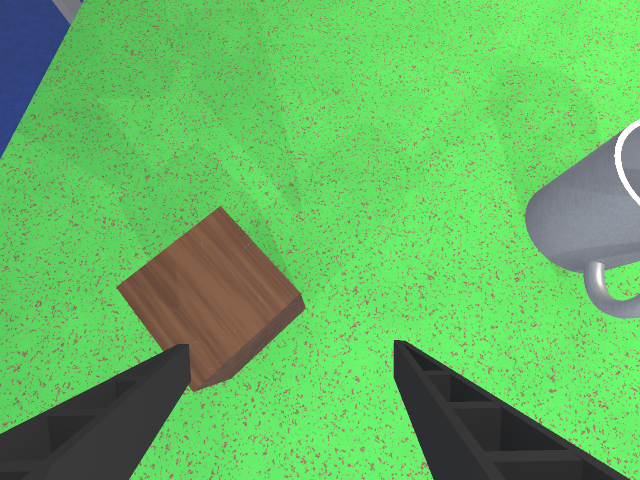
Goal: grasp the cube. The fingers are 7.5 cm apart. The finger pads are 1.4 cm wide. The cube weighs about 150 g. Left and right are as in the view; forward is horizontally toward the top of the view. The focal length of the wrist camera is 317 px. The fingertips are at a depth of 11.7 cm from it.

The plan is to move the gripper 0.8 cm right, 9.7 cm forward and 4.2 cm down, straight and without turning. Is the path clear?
No

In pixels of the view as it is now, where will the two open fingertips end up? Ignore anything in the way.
(253, 183) and (379, 181)

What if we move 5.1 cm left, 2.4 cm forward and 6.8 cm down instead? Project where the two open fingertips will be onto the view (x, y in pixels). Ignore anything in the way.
(152, 313) and (279, 311)
